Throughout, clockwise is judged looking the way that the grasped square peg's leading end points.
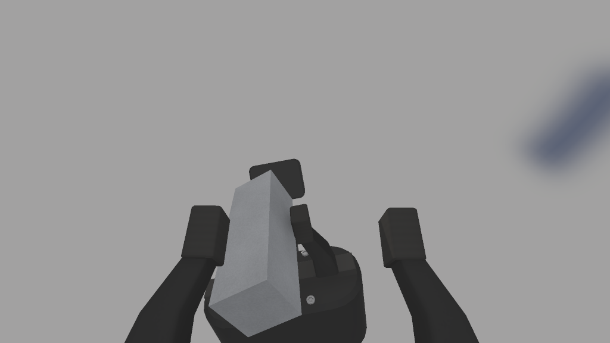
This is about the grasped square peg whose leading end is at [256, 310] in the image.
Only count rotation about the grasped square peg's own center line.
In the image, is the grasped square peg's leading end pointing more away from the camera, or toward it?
Toward

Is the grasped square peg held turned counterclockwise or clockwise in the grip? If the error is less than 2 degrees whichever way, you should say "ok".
Clockwise
